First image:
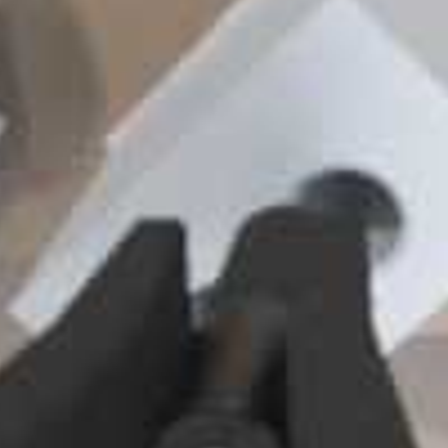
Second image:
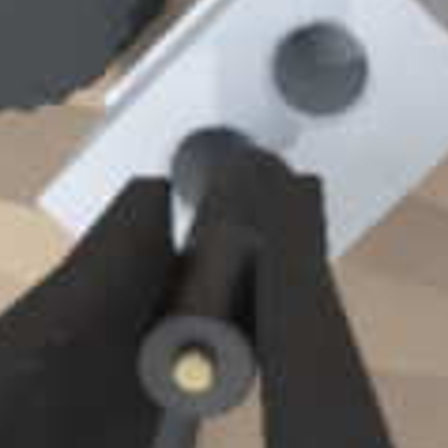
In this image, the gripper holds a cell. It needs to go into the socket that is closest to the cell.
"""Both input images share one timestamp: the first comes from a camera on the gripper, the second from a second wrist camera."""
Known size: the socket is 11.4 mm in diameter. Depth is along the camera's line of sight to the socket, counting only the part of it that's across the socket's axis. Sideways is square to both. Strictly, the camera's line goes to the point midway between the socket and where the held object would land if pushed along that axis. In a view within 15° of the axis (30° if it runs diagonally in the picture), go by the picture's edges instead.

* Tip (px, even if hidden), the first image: [285, 254]
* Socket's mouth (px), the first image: [345, 226]
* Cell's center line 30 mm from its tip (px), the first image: [243, 387]
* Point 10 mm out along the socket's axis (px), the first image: [334, 267]
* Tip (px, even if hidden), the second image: [254, 189]
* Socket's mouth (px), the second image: [216, 174]
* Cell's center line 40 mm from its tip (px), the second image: [202, 345]
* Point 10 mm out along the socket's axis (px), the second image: [205, 199]
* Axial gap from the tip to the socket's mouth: 6.6 mm
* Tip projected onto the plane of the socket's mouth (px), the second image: [259, 172]
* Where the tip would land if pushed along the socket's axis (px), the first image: [294, 227]
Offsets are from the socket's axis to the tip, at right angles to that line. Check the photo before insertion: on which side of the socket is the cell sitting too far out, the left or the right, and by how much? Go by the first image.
The left, 4.9 mm
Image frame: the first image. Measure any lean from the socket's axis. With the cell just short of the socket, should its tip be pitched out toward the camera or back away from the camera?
Out toward the camera
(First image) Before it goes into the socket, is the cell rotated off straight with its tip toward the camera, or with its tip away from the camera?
It's rotated with its tip away from the camera.
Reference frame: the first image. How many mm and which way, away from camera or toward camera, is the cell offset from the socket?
1.6 mm away from the camera.
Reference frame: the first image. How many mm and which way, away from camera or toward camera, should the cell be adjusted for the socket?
1.6 mm toward the camera.
